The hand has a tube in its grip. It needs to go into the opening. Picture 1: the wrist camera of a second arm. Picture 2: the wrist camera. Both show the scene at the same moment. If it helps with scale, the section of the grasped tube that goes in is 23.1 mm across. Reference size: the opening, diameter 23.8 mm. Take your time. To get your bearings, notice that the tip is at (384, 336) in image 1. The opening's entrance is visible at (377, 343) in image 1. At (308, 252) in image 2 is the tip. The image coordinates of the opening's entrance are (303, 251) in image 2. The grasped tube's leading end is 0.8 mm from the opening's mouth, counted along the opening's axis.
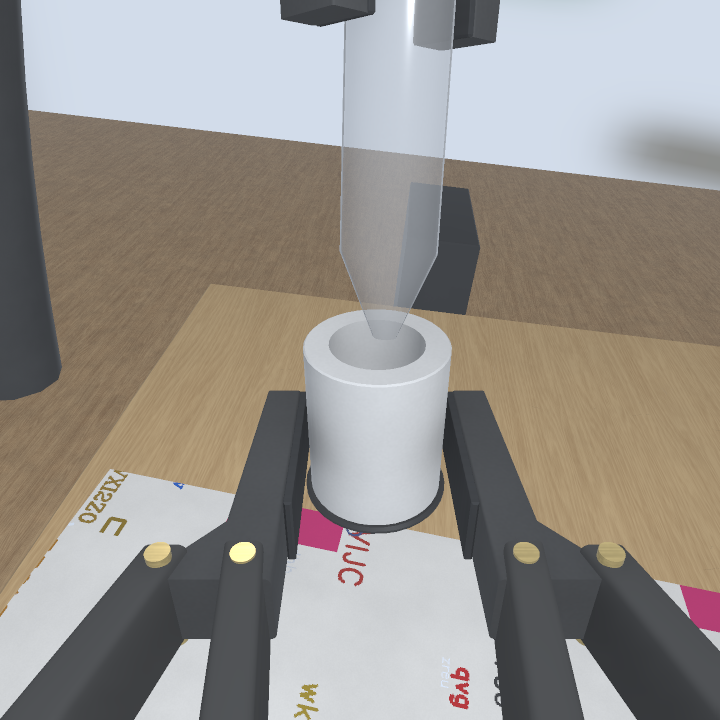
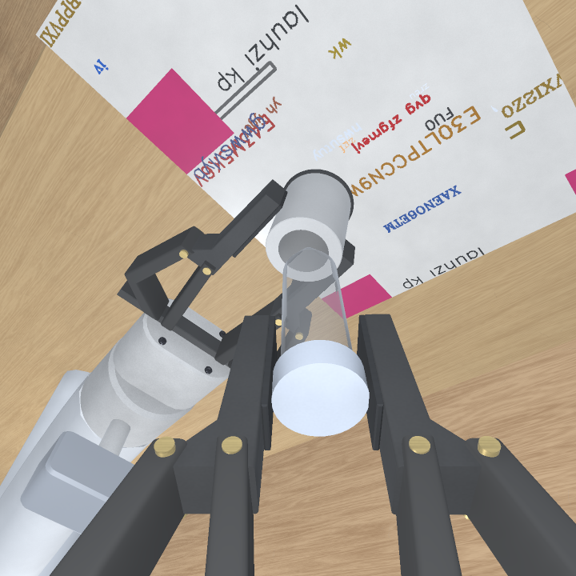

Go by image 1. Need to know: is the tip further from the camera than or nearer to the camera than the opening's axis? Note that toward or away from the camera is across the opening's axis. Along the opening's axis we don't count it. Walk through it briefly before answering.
Image 1: tip at (384, 336), opening at (377, 343)
Image 2: tip at (308, 252), opening at (303, 251)
Let g be the gap along the axis, d the offset away from image 1's camera, and s the offset to the right in image 1
s ≈ 1.8 mm
In image 1 it looks 1.6 mm out along the axis: 0.86 g + 0.52 d = 1.6
In image 2 it looks 0.0 mm out along the axis: 0.59 g - 0.71 d + 0.39 s = 0.0
Solving: g = 0.8 mm, d = 1.7 mm
=> further

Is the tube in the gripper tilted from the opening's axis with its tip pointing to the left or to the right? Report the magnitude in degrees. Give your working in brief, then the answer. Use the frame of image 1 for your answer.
Tip at (384, 336)
50 mm back along its center line: (394, 117)
If it were straight, that would be at (389, 121)
The difference has a component of 5.9 px to the right
At about 4.77 px/mm, that's 5.9 / 4.77 = 1.2 mm
Its back end leans asin(1.2 / 50) = 1° that way, so its tip points to the left
=> 1° left

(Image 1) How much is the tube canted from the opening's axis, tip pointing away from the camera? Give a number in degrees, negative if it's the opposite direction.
-15

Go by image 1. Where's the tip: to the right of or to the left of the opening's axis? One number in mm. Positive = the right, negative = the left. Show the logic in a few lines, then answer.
Tip at (384, 336), opening at (377, 343)
Gap along the axis ≈ 0.8 mm
Pushed straight in, it lands at (384, 339)
Its miss has a component of 7.2 px to the right
Scale that way ≈ 4.07 px/mm
Offset = 7.2 / 4.07 = 1.8 mm
=> 1.8
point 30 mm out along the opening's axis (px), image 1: (378, 224)
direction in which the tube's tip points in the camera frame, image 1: [-0.03, 0.95, 0.31]
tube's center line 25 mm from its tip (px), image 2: (310, 278)
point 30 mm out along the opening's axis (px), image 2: (291, 292)
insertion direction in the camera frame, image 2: [0.19, -0.63, 0.75]
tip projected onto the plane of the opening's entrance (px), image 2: (308, 251)
